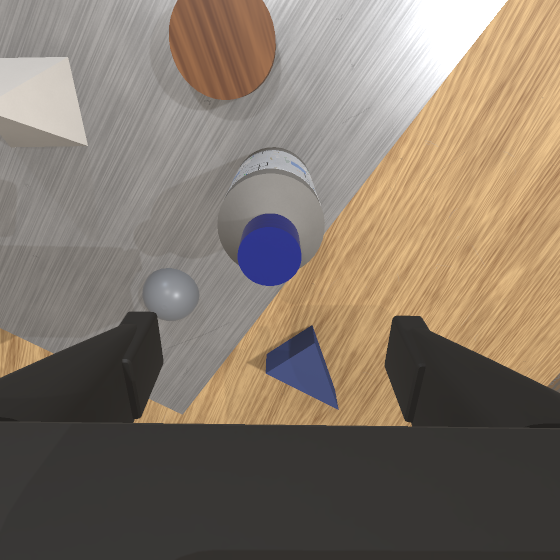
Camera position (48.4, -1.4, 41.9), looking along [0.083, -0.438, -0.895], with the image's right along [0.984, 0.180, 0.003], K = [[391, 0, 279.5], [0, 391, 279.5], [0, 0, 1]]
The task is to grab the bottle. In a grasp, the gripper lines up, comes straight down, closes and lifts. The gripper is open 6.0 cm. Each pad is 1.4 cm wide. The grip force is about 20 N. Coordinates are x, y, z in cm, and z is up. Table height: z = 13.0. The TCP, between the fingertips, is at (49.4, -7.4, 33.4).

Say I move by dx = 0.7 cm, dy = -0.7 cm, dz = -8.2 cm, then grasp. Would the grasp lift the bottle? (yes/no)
yes

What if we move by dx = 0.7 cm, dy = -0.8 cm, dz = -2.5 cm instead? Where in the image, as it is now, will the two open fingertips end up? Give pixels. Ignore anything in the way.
(200, 316) and (380, 318)

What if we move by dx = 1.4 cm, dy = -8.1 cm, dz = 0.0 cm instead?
(189, 528) and (356, 530)
